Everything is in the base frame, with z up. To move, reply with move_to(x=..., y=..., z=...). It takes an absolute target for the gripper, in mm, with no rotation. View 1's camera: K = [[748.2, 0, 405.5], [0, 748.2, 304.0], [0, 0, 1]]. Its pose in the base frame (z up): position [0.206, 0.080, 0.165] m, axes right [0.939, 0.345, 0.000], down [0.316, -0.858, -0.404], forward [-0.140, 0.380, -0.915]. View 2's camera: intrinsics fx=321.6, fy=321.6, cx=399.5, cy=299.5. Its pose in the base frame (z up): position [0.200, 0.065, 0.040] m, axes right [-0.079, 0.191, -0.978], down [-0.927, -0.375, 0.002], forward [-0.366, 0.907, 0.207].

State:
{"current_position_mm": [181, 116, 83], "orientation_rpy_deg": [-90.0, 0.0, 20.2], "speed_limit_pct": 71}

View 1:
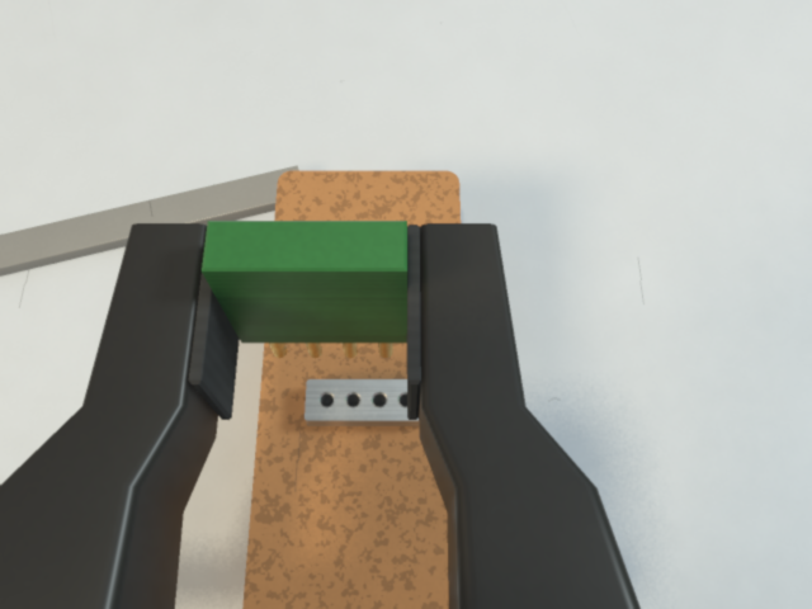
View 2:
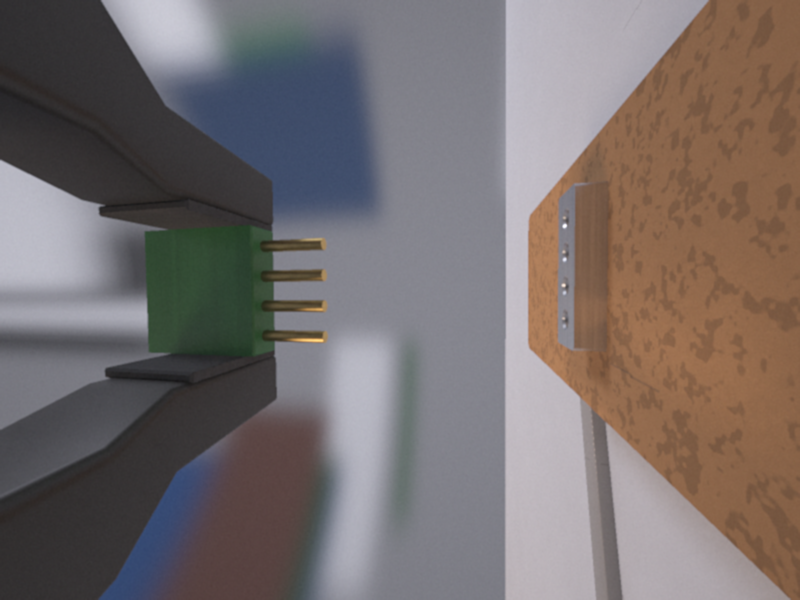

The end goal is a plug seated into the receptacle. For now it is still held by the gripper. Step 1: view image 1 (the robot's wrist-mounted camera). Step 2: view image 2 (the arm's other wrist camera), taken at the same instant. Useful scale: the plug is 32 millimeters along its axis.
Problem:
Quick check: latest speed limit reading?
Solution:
71%
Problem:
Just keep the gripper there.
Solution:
move_to(x=181, y=116, z=83)
